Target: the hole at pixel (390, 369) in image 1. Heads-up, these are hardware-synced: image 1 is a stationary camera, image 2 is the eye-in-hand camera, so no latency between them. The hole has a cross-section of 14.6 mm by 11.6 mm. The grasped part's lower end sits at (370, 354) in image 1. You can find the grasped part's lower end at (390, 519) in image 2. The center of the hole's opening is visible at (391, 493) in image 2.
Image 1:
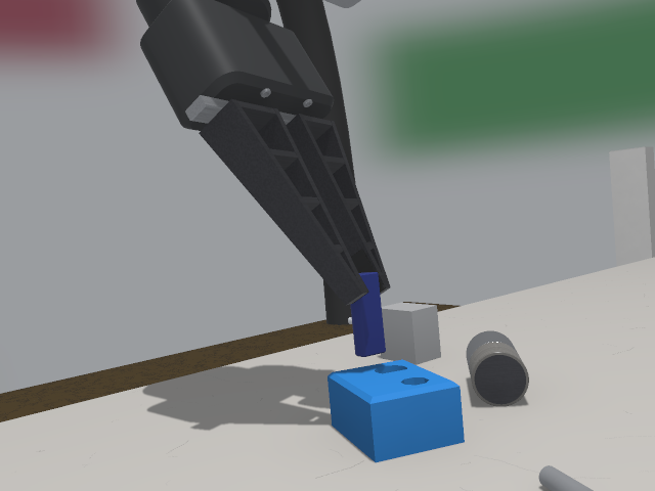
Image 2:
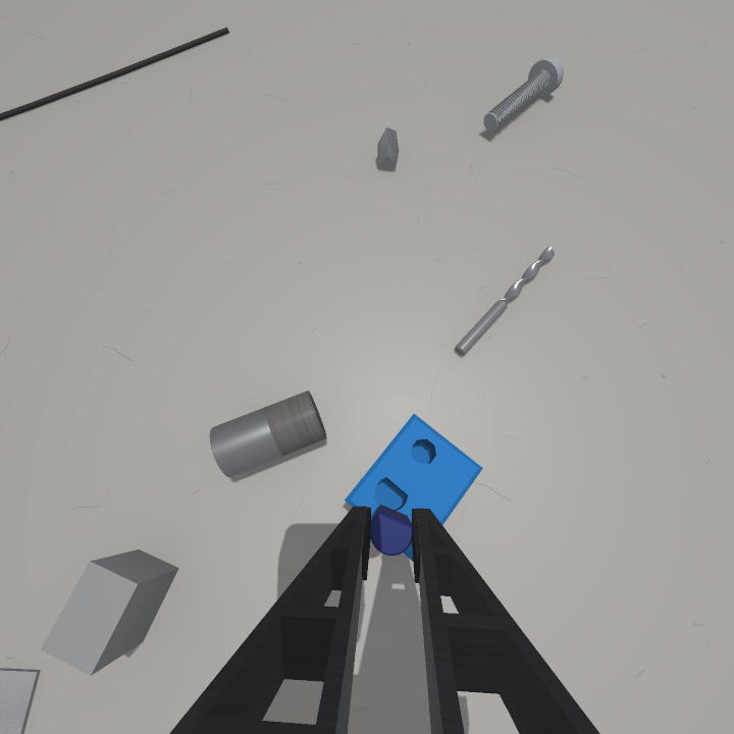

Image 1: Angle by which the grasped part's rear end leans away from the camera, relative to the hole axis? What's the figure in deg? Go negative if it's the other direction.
3

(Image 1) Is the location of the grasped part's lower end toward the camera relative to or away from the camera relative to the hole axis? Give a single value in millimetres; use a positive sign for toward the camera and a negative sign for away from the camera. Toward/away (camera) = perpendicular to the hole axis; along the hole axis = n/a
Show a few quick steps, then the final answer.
Leading end at (370, 354), hole at (390, 369)
Gap along the axis ≈ 6.4 mm
Pushed straight in, it lands at (372, 367)
Its miss has a component of 2.9 px away from the camera
Scale that way ≈ 0.55 px/mm
Offset = 2.9 / 0.55 = 5.3 mm
Answer: -5.3

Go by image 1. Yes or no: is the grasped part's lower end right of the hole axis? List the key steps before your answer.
Leading end at (370, 354), hole at (390, 369)
Gap along the axis ≈ 6.4 mm
Pushed straight in, it lands at (372, 367)
Its miss has a component of 18.7 px left
Scale that way ≈ 2.22 px/mm
Offset = 18.7 / 2.22 = 8.4 mm
Answer: no

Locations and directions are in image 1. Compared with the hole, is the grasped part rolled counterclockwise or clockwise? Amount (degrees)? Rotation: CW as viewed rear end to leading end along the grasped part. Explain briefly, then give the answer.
Across its leading end, its midline runs from (360, 356) to (381, 351)
Matched to the hole, that would run from (357, 356) to (383, 352)
So it's rolled about 18° counterclockwise
Answer: 18° counterclockwise
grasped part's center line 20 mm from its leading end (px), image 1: (366, 310)
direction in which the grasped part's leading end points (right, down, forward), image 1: [0.10, 0.99, 0.00]
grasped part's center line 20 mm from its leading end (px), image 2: (390, 525)
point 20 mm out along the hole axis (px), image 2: (393, 494)
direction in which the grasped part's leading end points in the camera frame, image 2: [0.05, 0.29, 0.96]
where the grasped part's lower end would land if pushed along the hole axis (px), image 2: (389, 518)

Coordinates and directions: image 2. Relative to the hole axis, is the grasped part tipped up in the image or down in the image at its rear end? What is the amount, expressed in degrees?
2° down
